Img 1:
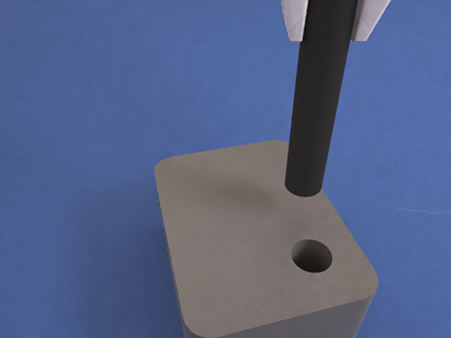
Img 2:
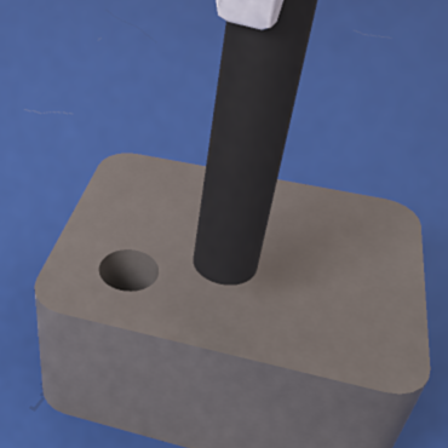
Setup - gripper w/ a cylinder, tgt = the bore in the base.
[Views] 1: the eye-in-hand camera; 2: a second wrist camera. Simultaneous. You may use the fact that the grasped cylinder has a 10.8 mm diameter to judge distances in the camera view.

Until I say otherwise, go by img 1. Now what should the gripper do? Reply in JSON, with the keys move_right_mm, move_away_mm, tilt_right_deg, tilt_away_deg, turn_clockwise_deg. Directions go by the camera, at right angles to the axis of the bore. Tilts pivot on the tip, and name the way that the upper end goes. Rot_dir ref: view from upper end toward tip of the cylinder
{"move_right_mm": 6.1, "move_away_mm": -16.8, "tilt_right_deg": 1, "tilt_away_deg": 0, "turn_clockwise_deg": 0}
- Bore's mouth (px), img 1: x=311, y=255
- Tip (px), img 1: x=303, y=184
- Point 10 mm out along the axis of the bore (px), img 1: x=316, y=231
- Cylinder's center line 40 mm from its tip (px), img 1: x=322, y=54
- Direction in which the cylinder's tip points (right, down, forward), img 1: [0.02, 0.76, 0.65]
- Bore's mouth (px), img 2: x=128, y=269
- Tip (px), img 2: x=225, y=262
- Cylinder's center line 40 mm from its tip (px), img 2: x=265, y=37
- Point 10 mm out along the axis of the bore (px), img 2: x=130, y=229
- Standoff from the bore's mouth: 10.2 mm
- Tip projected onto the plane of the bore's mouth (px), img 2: x=217, y=304
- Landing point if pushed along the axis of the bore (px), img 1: x=299, y=208
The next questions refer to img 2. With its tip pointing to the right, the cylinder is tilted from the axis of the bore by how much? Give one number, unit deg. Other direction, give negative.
0
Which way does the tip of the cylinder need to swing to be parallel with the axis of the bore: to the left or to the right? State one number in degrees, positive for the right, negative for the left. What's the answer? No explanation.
0
